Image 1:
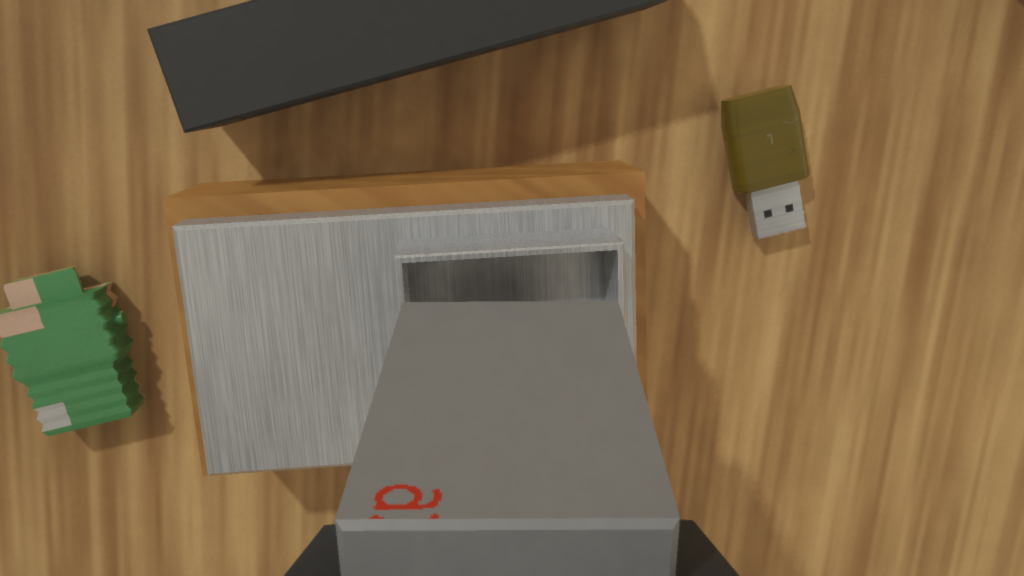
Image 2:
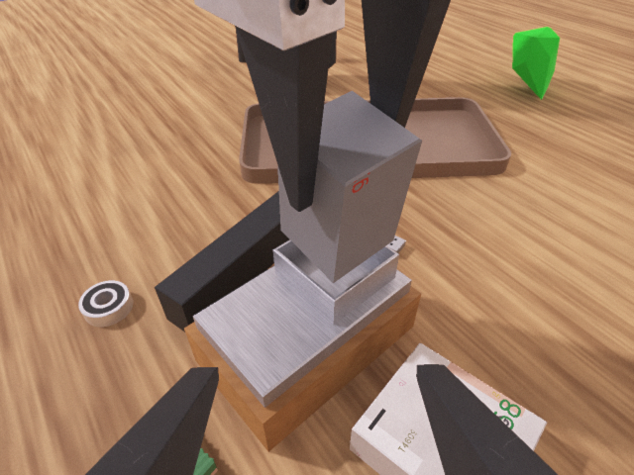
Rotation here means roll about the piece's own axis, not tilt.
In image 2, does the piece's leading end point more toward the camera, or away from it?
Away
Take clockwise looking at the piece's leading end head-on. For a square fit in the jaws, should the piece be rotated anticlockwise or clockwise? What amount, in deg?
0°
